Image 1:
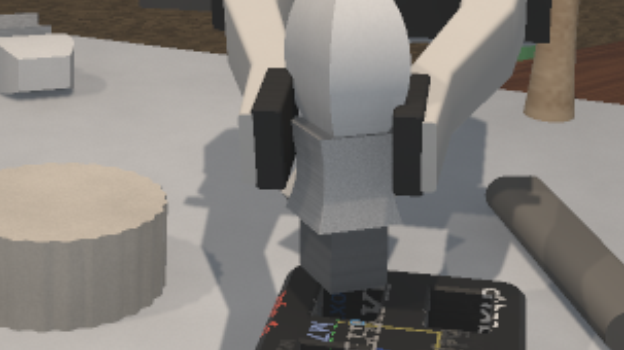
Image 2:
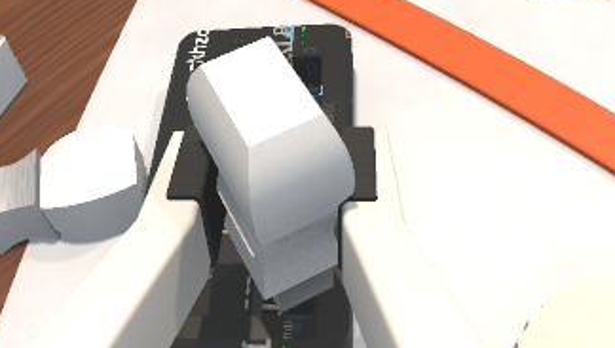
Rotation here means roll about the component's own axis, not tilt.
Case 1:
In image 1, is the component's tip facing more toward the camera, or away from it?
away
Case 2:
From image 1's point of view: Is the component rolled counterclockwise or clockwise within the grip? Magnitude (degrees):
counterclockwise, 30 degrees
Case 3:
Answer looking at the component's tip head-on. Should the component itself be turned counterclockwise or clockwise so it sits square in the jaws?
counterclockwise
